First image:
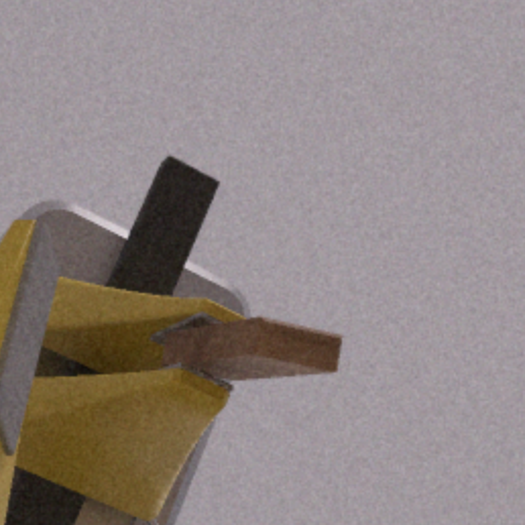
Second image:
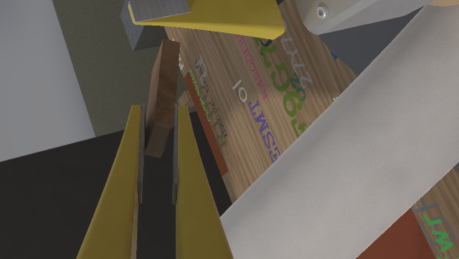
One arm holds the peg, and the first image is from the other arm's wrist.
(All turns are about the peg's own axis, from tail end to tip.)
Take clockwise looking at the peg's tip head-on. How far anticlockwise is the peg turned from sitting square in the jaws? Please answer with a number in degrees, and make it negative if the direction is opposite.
14
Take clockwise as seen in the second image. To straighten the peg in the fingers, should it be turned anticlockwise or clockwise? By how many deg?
14 degrees anticlockwise
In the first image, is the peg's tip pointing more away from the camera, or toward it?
Toward
